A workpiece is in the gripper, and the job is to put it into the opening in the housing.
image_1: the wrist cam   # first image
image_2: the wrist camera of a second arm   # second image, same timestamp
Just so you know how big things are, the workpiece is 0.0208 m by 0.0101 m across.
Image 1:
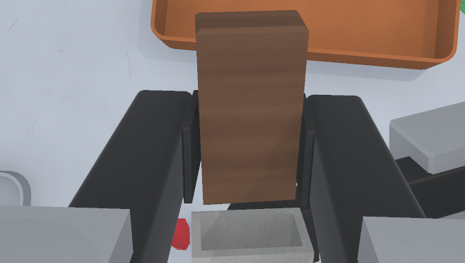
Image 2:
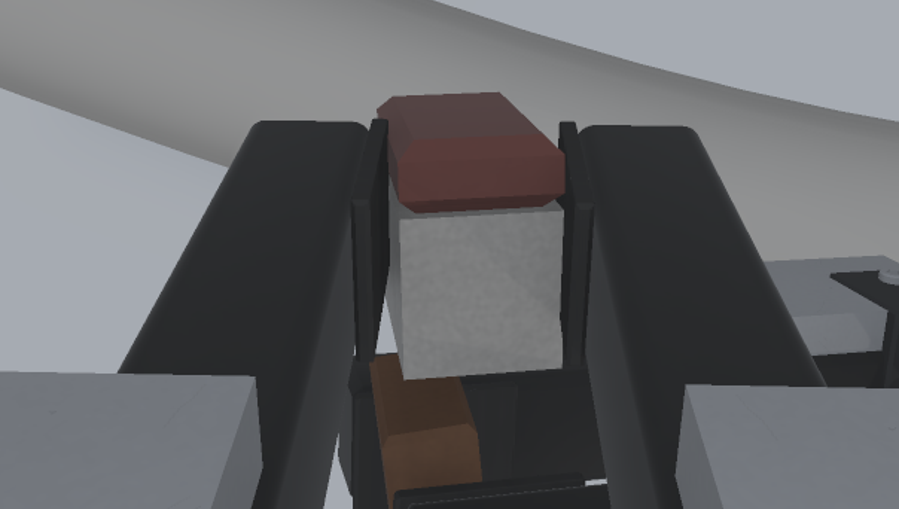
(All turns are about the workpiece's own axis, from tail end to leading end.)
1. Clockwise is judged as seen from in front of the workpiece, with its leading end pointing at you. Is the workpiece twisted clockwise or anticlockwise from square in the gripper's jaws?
Clockwise
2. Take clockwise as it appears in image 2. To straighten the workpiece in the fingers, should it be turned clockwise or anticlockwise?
Anticlockwise
